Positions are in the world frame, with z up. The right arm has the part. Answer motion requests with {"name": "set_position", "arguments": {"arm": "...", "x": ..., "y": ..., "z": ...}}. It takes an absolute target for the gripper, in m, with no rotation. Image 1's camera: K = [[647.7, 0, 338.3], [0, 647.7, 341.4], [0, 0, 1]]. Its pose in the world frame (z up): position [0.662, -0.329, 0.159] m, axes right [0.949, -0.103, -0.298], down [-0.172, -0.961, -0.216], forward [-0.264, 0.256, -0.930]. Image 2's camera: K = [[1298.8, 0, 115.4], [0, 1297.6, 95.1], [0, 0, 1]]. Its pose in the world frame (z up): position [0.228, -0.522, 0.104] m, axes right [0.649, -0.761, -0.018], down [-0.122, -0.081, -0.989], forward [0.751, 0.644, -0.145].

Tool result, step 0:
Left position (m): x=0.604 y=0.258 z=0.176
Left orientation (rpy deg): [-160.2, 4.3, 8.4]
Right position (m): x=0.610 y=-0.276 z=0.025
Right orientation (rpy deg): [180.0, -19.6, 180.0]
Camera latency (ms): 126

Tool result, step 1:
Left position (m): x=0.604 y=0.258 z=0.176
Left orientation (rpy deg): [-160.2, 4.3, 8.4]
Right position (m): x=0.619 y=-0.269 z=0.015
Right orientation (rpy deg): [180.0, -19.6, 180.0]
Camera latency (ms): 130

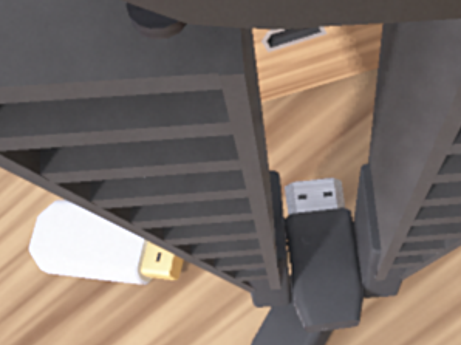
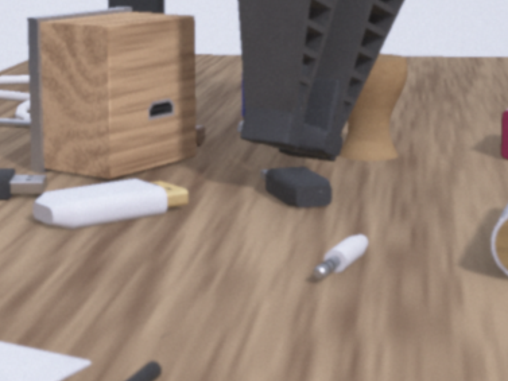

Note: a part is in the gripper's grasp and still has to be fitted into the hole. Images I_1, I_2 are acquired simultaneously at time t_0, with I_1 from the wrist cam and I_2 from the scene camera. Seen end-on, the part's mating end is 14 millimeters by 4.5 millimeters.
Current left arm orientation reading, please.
[-160.2, 4.3, 8.4]
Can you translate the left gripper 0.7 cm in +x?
{"name": "set_position", "arguments": {"arm": "left", "x": 0.611, "y": 0.258, "z": 0.176}}
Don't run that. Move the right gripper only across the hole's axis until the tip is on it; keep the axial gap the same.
{"name": "set_position", "arguments": {"arm": "right", "x": 0.619, "y": -0.269, "z": 0.019}}
